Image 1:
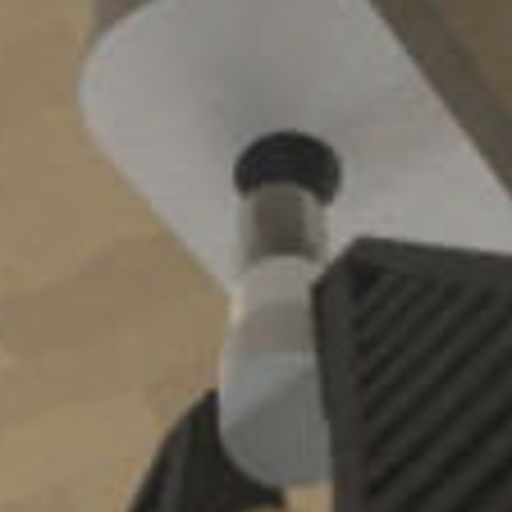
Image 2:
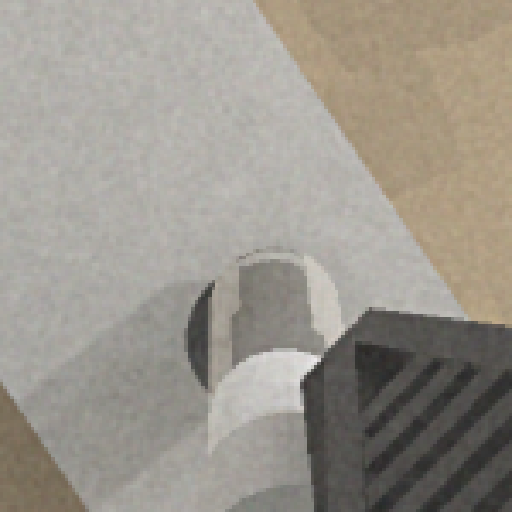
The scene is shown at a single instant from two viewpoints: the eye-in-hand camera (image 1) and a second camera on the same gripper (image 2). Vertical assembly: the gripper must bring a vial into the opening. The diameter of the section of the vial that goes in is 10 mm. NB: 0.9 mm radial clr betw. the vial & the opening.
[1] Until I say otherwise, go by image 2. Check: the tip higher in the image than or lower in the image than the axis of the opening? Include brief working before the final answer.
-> Tip at [273, 305], opening at [260, 338]
Gap along the axis ≈ 5.5 mm
Pushed straight in, it lands at [271, 307]
Its miss has a component of 31.0 px toward the top of the picture
Scale that way ≈ 12.64 px/mm
Offset = 31.0 / 12.64 = 2.5 mm
Final answer: higher

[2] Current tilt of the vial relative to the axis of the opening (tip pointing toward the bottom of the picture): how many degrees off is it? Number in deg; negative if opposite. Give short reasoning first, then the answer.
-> Tip at [273, 305]
30 mm back along its center line: [286, 448]
If it were straight, that would be at [288, 291]
The difference has a component of 156.6 px toward the bottom of the picture
At about 15.45 px/mm, that's 156.6 / 15.45 = 10.1 mm
Its back end leans asin(10.1 / 30) = 20° that way, so its tip points toward the top of the picture
Final answer: -20

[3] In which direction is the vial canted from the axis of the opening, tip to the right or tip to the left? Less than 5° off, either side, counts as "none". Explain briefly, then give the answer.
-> Tip at [273, 305]
30 mm back along its center line: [286, 448]
If it were straight, that would be at [288, 291]
The difference has a component of 1.5 px to the left
At about 15.43 px/mm, that's 1.5 / 15.43 = 0.1 mm
Its back end leans asin(0.1 / 30) = 0° that way
Final answer: none
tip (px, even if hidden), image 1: [280, 225]
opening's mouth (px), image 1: [287, 176]
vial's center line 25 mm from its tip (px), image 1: [285, 307]
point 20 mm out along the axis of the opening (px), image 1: [291, 295]
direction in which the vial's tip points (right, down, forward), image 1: [-0.07, -0.28, 0.96]
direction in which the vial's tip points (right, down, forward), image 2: [-0.07, -0.28, 0.96]
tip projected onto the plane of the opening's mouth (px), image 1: [279, 194]

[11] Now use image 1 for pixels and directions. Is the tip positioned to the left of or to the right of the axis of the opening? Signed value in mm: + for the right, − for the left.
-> -1.0
